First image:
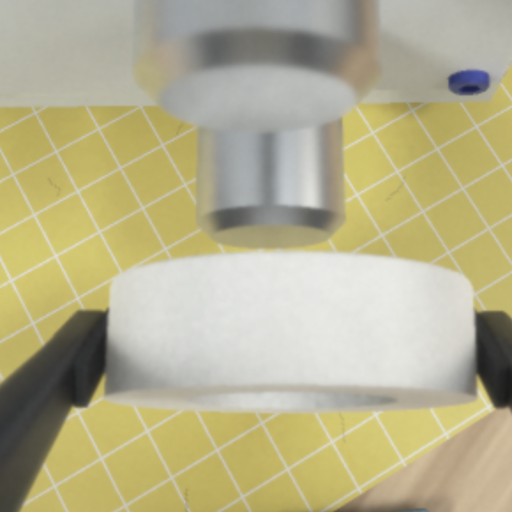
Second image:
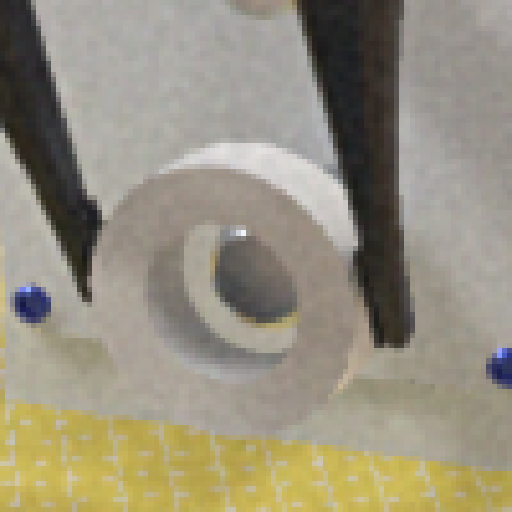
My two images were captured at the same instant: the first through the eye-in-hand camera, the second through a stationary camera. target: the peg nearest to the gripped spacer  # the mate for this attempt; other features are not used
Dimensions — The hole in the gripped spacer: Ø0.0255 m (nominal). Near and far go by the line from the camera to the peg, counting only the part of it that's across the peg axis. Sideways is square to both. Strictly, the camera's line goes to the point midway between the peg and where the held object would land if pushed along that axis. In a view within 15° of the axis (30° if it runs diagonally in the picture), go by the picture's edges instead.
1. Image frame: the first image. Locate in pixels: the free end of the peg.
(271, 237)
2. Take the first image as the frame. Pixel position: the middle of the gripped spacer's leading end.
(292, 289)
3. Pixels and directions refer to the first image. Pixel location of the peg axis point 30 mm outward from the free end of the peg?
(272, 482)
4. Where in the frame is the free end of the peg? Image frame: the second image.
(260, 277)
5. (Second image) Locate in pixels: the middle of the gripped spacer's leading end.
(257, 276)
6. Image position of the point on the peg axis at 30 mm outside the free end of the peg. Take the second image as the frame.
(182, 344)
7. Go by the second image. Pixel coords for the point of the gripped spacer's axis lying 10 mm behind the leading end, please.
(231, 296)
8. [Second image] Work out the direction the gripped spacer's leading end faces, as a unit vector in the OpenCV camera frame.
[0.25, -0.29, 0.92]
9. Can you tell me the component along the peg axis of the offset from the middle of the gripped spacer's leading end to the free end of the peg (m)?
0.007
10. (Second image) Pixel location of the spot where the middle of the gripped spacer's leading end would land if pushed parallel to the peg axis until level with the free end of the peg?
(275, 261)
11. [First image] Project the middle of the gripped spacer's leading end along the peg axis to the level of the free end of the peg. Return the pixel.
(291, 232)
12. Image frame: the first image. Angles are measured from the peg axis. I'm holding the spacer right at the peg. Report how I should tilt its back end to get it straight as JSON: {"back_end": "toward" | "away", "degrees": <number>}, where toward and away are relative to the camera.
{"back_end": "away", "degrees": 2}
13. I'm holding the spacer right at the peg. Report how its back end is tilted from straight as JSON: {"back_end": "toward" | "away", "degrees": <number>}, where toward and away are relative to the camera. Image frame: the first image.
{"back_end": "toward", "degrees": 2}
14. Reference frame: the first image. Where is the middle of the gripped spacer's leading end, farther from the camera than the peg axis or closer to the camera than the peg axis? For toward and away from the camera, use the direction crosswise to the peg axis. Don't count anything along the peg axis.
Closer
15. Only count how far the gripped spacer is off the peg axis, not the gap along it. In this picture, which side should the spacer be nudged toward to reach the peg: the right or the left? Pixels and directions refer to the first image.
It should be nudged toward the left.
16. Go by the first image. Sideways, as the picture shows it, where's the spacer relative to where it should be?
Too far right
